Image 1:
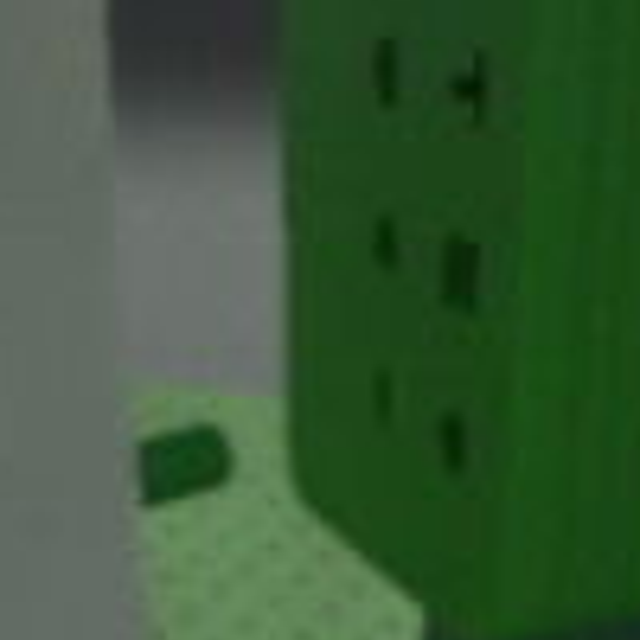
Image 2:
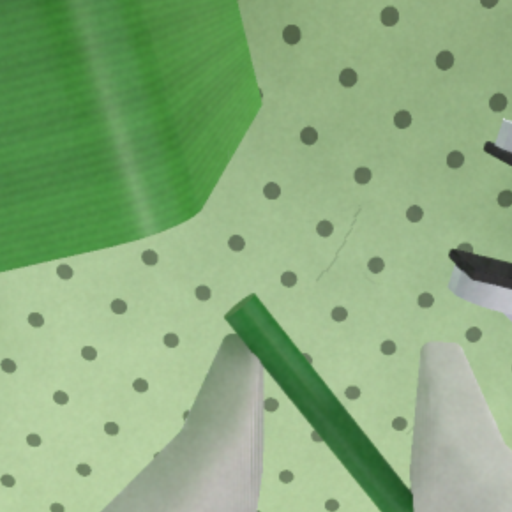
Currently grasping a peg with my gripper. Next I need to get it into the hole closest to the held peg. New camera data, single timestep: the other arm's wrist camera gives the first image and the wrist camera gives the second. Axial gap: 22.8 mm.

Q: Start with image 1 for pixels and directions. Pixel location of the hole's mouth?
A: (453, 443)
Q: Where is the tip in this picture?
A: (210, 455)
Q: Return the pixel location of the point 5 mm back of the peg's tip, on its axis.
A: (164, 468)
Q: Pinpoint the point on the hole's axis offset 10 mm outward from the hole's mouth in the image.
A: (348, 458)
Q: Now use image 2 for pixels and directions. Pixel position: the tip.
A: (239, 305)
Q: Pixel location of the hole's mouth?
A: (183, 133)
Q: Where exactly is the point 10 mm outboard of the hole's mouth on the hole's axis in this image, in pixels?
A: (205, 210)
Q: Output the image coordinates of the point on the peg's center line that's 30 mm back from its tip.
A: (368, 467)
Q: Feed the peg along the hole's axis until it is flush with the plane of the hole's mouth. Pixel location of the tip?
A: (191, 134)
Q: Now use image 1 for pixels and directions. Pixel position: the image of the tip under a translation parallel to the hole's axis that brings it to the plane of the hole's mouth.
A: (461, 421)
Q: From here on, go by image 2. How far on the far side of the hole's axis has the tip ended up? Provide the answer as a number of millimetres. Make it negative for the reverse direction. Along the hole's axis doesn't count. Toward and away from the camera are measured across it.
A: -2.6
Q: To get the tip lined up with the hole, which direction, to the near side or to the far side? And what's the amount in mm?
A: Far side, 2.6 mm
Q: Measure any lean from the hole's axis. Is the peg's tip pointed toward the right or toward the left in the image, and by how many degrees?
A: Toward the left, 23°
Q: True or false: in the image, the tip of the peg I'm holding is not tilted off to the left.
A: False
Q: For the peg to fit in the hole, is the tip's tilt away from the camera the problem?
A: Yes
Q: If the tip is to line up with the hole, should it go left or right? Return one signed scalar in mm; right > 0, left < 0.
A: -0.9
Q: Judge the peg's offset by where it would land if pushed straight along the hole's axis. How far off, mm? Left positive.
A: -0.9 mm
